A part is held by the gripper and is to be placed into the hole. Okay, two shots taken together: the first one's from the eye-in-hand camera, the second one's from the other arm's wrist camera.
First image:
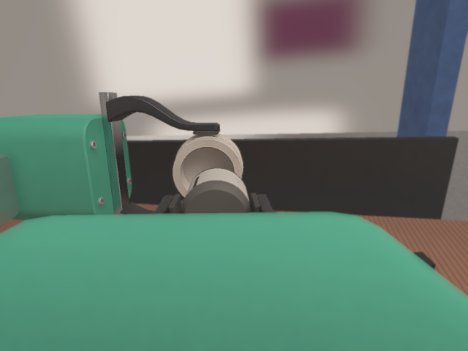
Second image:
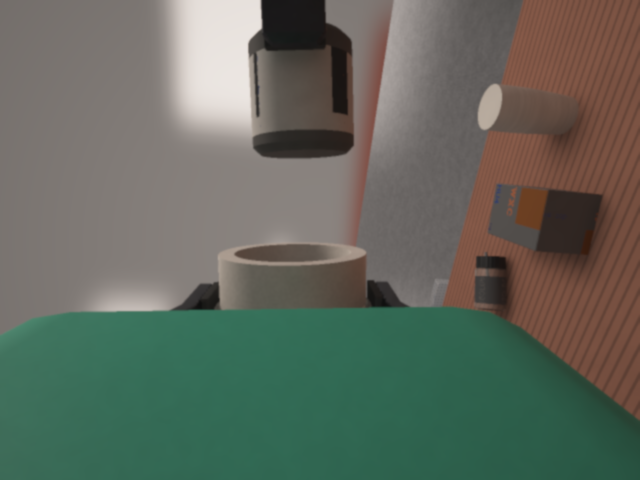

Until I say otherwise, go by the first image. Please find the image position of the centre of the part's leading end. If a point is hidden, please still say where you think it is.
(217, 194)
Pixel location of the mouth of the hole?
(207, 173)
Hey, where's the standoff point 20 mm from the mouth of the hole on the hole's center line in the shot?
(205, 184)
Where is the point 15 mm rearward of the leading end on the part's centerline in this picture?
(216, 205)
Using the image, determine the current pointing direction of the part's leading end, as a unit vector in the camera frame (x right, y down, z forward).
[-0.03, -0.25, 0.97]
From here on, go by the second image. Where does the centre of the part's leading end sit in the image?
(303, 154)
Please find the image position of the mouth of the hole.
(293, 251)
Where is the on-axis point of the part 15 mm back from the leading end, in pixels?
(302, 99)
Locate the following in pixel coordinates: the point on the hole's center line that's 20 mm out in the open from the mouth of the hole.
(292, 178)
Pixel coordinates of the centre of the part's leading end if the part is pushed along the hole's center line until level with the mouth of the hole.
(305, 248)
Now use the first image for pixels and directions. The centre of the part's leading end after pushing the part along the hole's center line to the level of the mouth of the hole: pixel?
(218, 178)
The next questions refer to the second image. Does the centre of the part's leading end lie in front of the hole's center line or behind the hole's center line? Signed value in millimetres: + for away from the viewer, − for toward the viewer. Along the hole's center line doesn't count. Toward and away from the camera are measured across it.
6
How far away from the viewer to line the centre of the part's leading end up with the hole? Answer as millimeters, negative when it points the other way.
-6
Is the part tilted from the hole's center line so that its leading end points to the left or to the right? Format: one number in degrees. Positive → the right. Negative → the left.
1
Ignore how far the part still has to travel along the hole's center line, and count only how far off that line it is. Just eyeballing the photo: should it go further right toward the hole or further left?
It should go further left.
